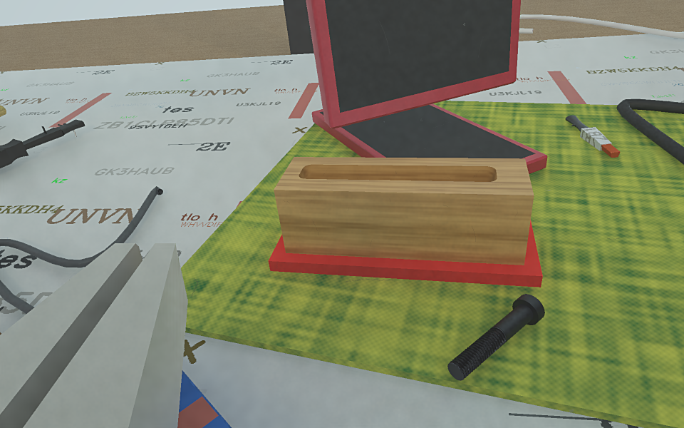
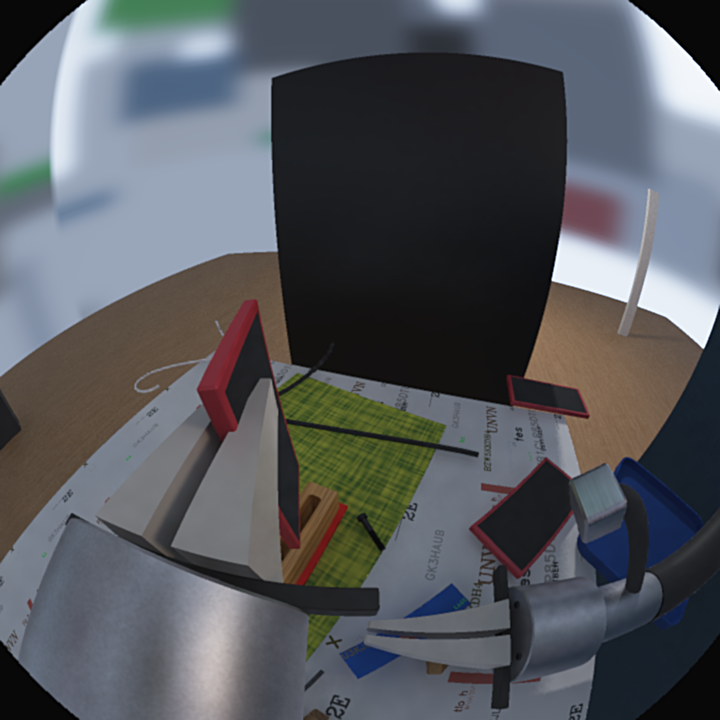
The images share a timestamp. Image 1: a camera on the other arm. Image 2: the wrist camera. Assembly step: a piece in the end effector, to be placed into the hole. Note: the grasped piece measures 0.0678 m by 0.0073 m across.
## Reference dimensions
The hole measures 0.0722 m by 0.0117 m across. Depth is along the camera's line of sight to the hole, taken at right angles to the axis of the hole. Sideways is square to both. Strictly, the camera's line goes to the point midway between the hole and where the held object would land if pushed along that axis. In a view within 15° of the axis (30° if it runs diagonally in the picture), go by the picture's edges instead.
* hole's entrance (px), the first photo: (394, 172)
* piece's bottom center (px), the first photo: (423, 103)
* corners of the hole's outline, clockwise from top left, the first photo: (304, 164), (495, 166), (497, 182), (296, 178)
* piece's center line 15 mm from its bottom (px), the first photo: (421, 57)
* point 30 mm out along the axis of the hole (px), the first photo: (391, 93)
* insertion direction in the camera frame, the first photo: [0.09, 0.84, 0.54]
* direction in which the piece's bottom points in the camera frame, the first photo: [0.13, 0.84, 0.52]
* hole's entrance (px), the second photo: (293, 530)
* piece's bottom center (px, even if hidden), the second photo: (294, 504)
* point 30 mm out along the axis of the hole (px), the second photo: (285, 513)
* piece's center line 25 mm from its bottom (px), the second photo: (286, 486)
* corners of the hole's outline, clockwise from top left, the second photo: (309, 493), (322, 498), (275, 572), (262, 564)
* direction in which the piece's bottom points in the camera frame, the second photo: [0.03, 0.82, 0.57]
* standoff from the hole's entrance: 26.7 mm
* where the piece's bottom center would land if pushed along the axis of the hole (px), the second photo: (300, 520)
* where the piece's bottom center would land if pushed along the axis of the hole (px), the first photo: (423, 173)
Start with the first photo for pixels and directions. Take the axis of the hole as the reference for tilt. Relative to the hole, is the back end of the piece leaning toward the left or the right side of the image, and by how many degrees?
Toward the left side, 2 degrees
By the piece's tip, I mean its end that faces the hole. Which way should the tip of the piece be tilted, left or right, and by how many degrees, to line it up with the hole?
Left, 2 degrees
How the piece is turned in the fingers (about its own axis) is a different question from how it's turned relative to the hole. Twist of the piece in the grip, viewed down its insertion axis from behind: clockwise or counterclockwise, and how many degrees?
Counterclockwise 8°
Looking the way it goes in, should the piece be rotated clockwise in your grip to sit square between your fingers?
Yes
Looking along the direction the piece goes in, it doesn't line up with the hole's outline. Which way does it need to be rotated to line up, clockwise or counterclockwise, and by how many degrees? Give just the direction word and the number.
clockwise 30
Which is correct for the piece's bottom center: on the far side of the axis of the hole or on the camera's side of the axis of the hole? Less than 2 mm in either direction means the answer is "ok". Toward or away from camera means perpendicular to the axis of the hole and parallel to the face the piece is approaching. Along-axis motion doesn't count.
ok
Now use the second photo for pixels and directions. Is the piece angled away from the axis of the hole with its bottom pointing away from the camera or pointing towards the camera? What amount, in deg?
1° away
